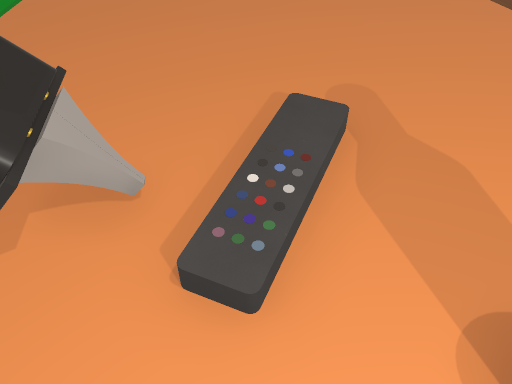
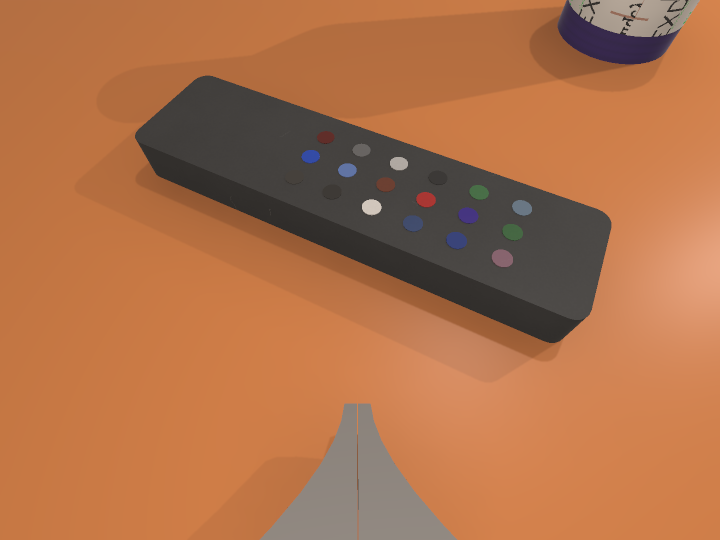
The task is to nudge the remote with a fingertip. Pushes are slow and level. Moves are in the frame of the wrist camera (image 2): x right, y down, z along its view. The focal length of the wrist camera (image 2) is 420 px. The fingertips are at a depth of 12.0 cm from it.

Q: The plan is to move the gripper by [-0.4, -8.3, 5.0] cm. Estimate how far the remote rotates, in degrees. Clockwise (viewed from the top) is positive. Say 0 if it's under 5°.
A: 0

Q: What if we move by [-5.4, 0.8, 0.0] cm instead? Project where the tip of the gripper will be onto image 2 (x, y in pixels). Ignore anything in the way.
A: [169, 448]

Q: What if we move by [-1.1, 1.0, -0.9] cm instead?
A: [314, 474]
